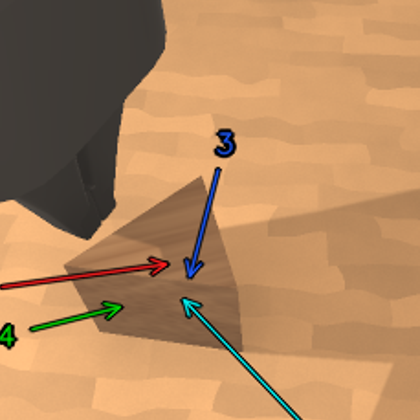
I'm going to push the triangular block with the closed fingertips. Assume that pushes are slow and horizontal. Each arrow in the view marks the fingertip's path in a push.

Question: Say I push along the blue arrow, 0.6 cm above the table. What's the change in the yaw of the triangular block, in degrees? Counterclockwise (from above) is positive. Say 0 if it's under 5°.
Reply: -40
